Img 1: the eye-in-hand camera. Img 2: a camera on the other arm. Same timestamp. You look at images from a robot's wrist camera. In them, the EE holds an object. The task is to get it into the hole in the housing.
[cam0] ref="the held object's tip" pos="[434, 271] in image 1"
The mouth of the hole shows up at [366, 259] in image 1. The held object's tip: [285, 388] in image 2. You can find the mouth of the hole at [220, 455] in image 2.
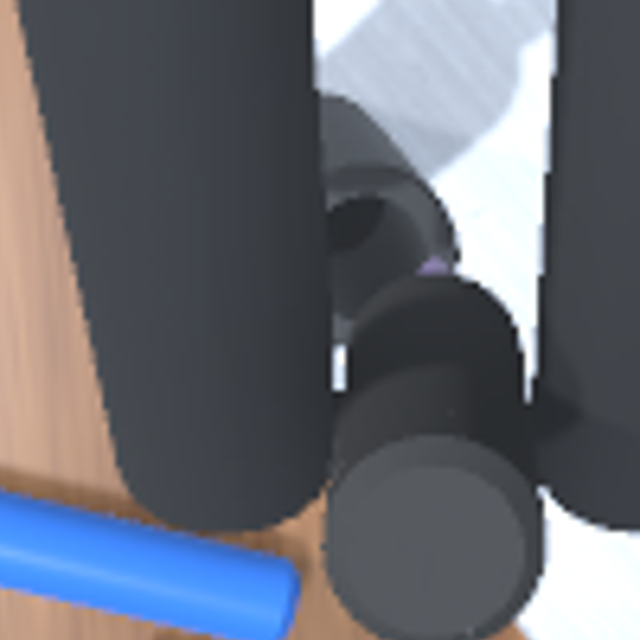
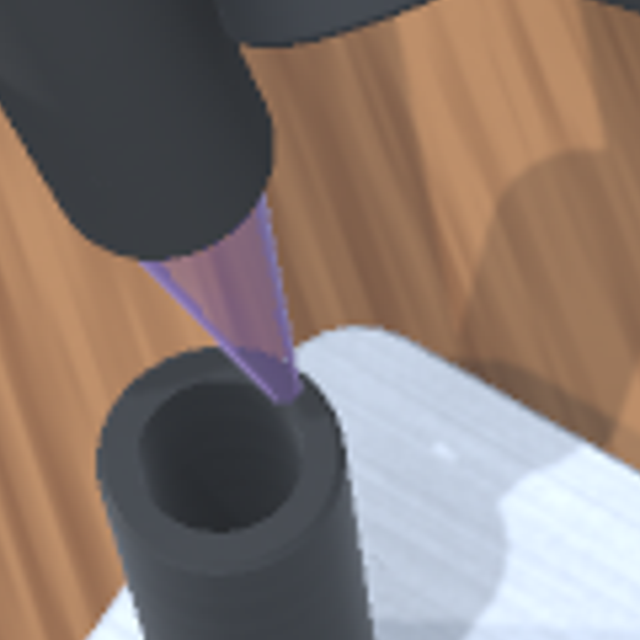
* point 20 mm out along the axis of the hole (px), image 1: [408, 329]
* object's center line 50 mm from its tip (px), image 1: [434, 502]
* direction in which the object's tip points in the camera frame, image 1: [0.00, -0.37, 0.93]
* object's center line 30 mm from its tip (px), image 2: [119, 72]
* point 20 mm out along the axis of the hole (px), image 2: [174, 249]
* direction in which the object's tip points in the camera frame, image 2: [0.11, 0.20, 0.97]
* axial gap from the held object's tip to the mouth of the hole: 4.7 mm
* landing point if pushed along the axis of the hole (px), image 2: [293, 433]
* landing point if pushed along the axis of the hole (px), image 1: [424, 256]
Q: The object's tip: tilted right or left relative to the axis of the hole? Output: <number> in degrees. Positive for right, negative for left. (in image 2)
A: 8
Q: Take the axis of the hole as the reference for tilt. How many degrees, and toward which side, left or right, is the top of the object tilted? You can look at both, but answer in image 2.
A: 8 degrees, left
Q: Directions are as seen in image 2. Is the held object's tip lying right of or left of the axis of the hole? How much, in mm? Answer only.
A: right, 3.6 mm
